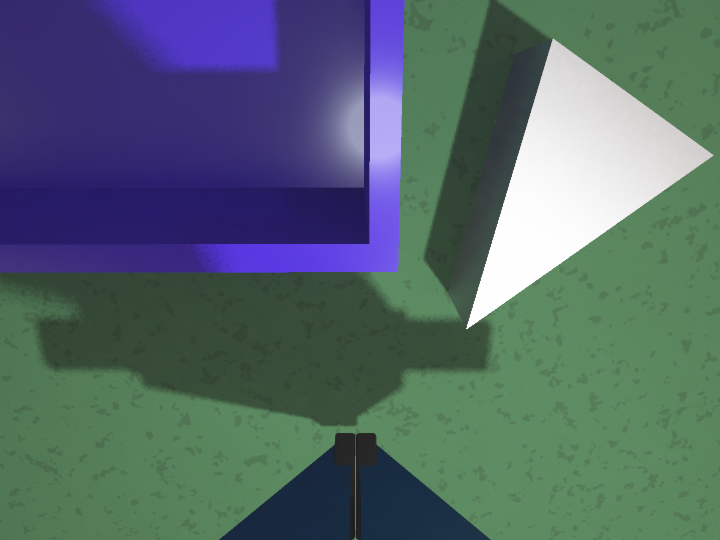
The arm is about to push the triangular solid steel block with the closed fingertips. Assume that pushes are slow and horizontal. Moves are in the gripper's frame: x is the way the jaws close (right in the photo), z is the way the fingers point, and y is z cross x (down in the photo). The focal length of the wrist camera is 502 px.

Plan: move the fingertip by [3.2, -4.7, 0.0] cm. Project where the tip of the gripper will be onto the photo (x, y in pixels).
[493, 281]

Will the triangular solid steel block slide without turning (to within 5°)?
Yes

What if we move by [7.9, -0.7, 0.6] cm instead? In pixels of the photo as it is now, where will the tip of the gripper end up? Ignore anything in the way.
[650, 416]

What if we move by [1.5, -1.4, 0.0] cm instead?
[416, 406]

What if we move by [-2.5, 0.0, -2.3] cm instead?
[241, 520]

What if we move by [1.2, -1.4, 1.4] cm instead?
[398, 380]

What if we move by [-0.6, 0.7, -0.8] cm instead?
[330, 499]

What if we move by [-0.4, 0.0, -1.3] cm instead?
[338, 488]
